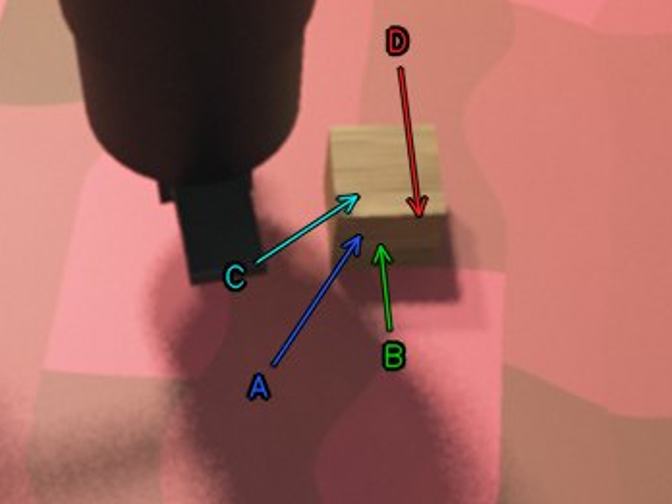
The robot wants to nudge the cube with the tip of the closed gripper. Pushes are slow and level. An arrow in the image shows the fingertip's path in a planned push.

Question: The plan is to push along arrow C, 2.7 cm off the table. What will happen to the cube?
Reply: It slides, and turns counterclockwise by about 10° (seen from above).
